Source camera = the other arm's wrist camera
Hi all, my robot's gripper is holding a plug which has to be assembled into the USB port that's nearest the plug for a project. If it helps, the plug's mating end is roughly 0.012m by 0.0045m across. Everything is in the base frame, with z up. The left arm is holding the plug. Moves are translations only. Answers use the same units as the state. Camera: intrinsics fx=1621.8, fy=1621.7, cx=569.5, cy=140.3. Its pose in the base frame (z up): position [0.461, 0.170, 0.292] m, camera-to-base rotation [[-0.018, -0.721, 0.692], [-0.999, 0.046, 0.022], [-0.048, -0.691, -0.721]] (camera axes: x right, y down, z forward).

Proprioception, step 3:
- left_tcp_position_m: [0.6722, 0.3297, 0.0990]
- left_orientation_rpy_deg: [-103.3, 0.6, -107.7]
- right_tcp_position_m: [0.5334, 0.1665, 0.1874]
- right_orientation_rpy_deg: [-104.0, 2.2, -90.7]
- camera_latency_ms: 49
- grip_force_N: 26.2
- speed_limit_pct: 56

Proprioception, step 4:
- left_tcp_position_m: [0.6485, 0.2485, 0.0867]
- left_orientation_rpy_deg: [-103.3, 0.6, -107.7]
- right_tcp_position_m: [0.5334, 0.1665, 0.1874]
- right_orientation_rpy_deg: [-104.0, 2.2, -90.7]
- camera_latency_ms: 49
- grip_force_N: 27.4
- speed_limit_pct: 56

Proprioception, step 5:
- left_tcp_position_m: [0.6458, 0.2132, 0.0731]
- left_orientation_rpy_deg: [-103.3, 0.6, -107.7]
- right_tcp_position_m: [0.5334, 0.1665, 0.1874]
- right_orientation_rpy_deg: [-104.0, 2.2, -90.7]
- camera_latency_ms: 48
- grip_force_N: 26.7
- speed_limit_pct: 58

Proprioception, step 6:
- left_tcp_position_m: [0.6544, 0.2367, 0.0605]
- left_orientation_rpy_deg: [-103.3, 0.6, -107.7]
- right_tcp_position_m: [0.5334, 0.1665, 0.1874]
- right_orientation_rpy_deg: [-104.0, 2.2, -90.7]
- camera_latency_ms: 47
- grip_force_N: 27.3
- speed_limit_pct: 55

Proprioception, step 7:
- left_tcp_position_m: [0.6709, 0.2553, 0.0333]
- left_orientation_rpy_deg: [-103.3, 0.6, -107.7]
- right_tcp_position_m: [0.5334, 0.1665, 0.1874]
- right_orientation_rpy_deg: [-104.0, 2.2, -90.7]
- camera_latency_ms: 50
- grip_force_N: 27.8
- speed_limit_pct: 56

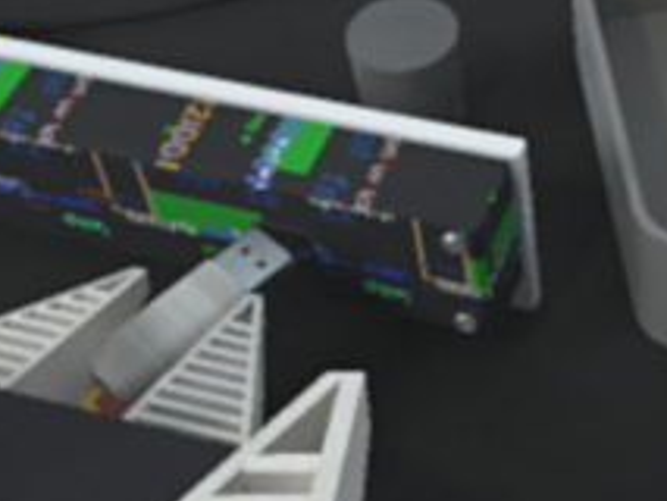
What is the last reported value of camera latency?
50 ms

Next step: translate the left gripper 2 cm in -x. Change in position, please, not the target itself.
[-0.0200, 0.0000, 0.0000]
